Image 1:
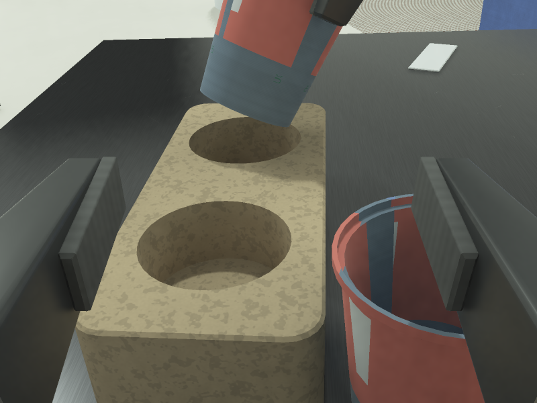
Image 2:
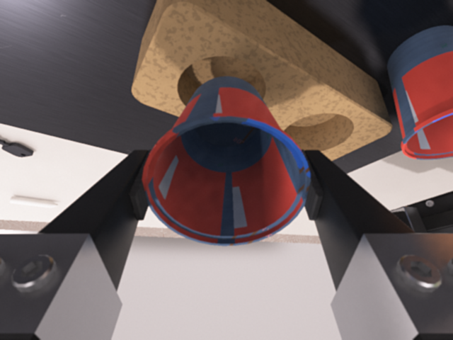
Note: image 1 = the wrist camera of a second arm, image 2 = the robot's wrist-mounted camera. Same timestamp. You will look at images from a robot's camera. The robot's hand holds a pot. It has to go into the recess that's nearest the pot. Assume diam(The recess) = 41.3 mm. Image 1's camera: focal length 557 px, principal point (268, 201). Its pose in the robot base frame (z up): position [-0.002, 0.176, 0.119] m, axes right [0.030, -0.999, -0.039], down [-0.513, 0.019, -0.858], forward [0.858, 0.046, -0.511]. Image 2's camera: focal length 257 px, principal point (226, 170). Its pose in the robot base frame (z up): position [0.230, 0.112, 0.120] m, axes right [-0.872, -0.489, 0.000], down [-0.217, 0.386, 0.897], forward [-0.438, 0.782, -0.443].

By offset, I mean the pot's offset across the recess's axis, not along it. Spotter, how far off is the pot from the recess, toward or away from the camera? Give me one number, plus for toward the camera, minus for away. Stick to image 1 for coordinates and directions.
+2.1 mm

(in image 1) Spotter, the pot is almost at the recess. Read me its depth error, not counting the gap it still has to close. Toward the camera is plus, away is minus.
+2.1 mm

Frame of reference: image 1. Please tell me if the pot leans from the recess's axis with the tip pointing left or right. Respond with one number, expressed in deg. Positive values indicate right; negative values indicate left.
-25.1

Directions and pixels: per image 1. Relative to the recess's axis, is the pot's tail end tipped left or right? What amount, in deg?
right, 25.1°

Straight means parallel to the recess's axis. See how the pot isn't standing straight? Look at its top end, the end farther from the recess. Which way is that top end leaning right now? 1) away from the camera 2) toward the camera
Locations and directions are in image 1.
1

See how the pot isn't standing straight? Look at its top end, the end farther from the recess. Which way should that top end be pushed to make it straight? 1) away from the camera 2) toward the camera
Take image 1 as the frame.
2

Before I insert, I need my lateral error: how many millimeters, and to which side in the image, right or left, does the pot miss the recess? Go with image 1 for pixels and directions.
0.9 mm, right

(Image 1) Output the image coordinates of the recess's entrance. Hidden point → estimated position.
(244, 138)

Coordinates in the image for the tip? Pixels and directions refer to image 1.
(245, 107)

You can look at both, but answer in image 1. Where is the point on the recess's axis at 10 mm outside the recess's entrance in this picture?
(243, 112)

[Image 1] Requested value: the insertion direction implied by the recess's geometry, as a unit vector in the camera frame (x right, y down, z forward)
[0.04, 0.86, 0.51]

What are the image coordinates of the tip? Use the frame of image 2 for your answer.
(226, 114)

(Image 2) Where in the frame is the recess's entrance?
(221, 92)

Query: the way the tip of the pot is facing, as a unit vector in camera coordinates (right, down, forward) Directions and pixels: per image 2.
[0.00, -0.59, 0.81]

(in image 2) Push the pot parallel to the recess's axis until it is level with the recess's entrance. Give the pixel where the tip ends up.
(226, 93)

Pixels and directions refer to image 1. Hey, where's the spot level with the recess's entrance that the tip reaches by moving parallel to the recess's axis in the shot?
(247, 140)
